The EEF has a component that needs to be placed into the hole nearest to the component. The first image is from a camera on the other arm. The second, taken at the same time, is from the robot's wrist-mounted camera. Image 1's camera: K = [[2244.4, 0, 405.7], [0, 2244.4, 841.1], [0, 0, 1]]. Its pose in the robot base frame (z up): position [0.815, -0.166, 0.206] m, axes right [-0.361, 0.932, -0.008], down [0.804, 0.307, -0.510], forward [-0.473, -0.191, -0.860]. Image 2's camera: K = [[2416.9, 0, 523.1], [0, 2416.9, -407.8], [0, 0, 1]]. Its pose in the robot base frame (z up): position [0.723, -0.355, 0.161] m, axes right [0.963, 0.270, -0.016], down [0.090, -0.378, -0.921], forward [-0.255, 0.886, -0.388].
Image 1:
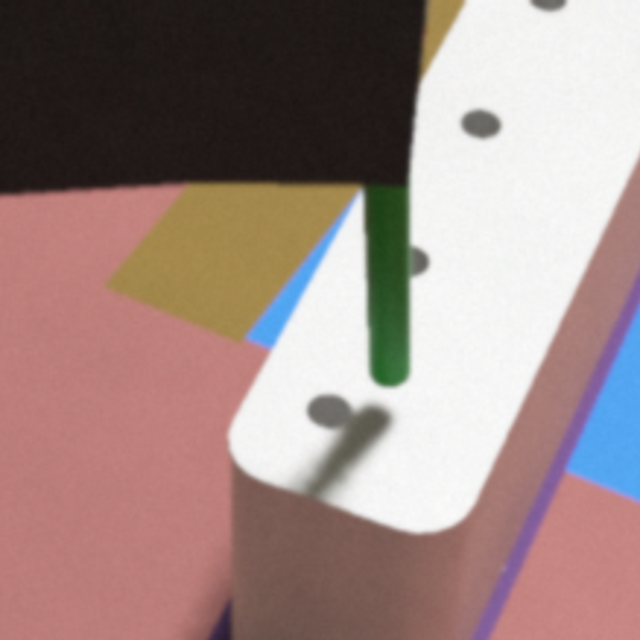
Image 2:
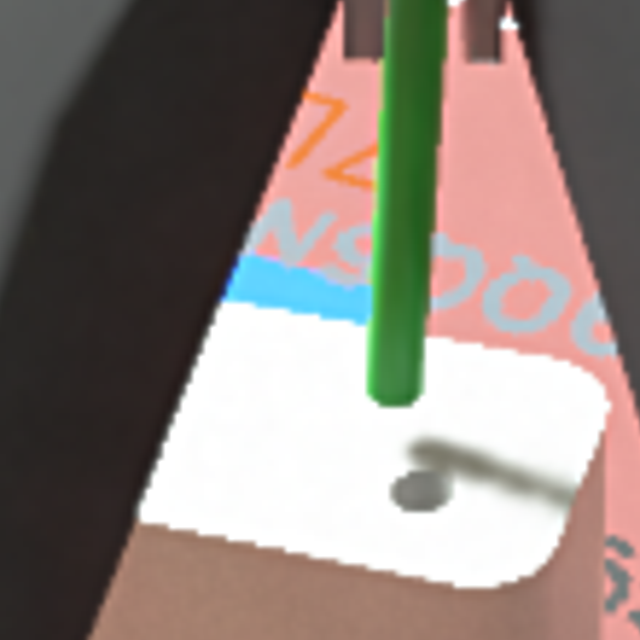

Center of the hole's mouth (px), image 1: [329, 410]
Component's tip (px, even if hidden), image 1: [389, 373]
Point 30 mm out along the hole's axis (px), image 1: [339, 187]
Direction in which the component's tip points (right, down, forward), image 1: [0.00, 0.43, 0.90]
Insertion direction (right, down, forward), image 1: [-0.06, 0.49, 0.87]
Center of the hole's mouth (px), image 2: [421, 491]
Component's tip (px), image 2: [393, 393]
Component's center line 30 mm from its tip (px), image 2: [415, 41]
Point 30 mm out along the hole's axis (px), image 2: [416, 121]
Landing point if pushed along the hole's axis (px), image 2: [394, 440]
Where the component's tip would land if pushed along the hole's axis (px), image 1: [387, 400]
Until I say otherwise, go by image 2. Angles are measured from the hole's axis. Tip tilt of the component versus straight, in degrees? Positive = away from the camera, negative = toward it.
+3.6°
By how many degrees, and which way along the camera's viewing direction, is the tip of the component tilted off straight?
3.6° away from the camera
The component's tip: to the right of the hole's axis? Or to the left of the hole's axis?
Left
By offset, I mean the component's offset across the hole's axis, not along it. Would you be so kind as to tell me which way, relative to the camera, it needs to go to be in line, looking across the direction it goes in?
Toward the camera
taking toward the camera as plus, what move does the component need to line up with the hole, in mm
+5.7 mm
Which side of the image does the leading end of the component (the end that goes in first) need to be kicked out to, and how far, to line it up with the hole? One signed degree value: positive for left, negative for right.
-3.6°
